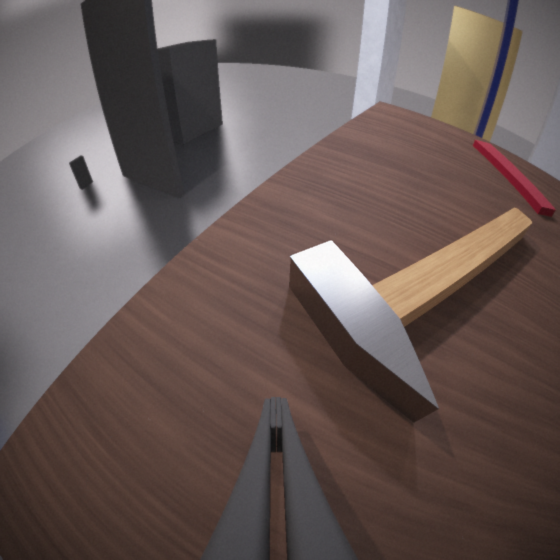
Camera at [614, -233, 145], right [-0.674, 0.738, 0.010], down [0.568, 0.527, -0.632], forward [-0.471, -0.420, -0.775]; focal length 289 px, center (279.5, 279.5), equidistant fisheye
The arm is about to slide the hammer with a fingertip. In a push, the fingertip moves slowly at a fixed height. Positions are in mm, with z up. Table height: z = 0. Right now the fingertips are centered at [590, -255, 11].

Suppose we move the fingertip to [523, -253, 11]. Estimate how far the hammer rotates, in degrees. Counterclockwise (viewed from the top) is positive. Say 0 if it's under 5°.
0
